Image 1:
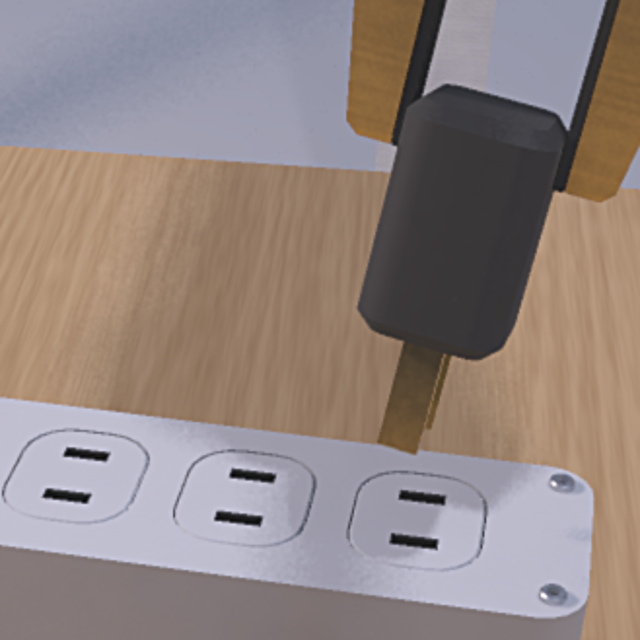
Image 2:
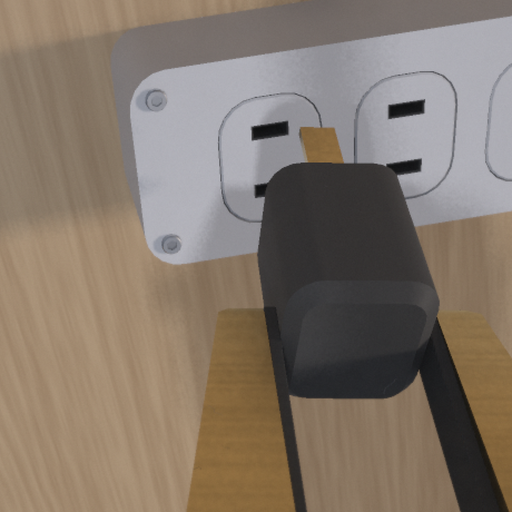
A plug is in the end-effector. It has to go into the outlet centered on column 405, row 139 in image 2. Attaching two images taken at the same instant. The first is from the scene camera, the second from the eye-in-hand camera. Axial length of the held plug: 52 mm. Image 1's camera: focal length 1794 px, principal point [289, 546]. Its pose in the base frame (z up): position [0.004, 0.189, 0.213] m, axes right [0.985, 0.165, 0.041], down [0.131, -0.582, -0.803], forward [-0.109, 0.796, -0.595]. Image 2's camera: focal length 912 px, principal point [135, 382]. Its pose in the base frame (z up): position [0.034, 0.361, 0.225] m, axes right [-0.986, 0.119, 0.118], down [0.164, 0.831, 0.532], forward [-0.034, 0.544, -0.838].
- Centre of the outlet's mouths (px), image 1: [245, 496]
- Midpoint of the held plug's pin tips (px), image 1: [404, 436]
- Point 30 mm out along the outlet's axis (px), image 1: [250, 339]
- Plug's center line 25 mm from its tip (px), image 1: [446, 284]
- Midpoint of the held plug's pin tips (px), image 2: [311, 159]
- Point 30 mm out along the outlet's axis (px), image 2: [464, 189]
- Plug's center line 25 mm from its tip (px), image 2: [330, 241]
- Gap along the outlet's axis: 19.8 mm
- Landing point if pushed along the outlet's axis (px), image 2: [284, 128]
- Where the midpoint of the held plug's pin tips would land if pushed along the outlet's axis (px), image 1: [395, 539]
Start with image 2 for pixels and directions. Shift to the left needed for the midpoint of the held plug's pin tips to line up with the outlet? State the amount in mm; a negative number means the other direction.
-26.4
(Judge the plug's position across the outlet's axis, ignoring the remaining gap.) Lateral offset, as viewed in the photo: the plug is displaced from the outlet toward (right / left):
Left
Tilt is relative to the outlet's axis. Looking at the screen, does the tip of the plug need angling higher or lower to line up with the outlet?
Lower
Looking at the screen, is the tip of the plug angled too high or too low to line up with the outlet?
Too high
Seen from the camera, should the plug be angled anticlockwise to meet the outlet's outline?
Yes
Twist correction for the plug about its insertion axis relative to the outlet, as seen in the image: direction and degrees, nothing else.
counterclockwise 7°
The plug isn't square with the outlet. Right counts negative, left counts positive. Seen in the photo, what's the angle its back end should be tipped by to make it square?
-7°
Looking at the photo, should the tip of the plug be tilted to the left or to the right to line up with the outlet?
To the left.
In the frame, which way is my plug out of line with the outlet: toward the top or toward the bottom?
top
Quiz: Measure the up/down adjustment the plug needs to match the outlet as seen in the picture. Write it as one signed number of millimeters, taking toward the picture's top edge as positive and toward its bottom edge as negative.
-3.2 mm
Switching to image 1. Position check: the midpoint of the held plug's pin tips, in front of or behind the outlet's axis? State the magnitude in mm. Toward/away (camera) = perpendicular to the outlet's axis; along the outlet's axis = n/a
9.3 mm in front
